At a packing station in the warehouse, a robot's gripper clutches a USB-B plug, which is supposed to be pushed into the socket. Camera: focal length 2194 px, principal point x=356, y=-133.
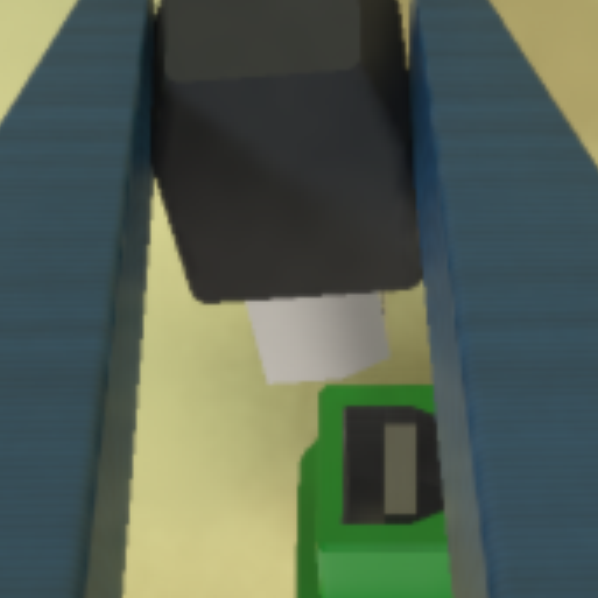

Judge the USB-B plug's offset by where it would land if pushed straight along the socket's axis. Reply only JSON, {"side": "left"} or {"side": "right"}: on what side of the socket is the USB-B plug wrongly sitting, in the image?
{"side": "left"}
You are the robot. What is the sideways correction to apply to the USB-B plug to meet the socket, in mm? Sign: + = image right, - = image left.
+4.1 mm
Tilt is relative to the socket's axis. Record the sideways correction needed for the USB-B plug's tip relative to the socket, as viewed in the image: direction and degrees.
Left, 3.5°
